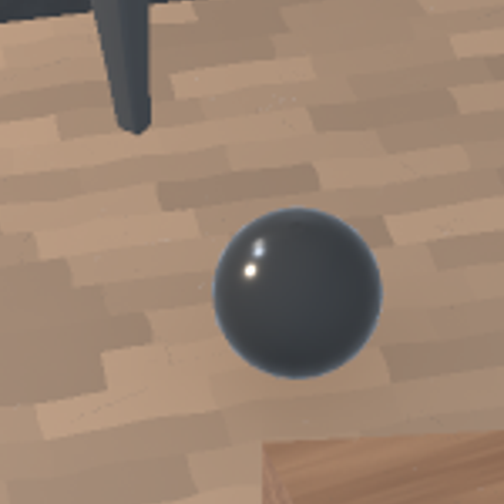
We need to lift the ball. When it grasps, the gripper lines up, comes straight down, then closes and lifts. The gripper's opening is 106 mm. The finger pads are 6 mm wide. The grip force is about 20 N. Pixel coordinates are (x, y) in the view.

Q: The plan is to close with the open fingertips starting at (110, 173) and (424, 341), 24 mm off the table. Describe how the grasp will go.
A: It's held firmly, and lifts cleanly.
